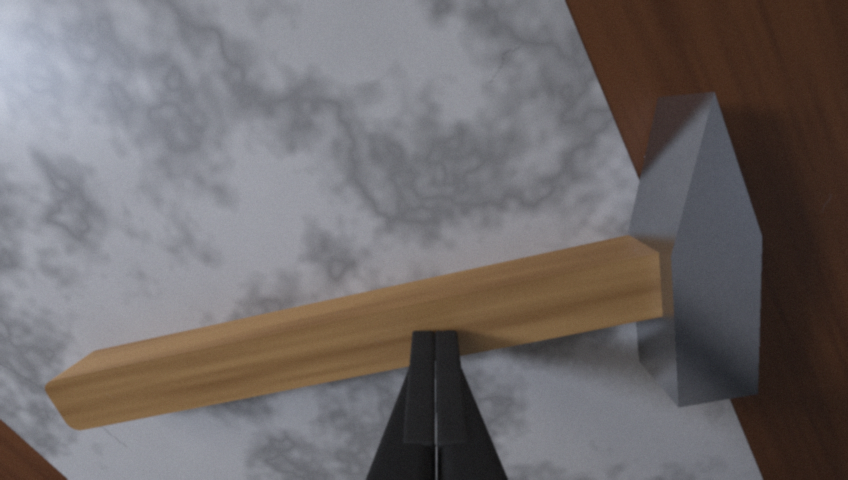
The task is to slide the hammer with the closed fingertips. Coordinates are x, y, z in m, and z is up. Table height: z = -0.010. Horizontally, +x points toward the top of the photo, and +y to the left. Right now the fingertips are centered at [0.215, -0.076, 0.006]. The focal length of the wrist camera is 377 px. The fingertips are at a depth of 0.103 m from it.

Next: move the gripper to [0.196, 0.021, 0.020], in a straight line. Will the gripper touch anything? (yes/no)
no

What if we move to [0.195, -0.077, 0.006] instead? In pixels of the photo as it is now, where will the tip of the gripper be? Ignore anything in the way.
[436, 409]

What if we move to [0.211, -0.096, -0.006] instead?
[500, 336]
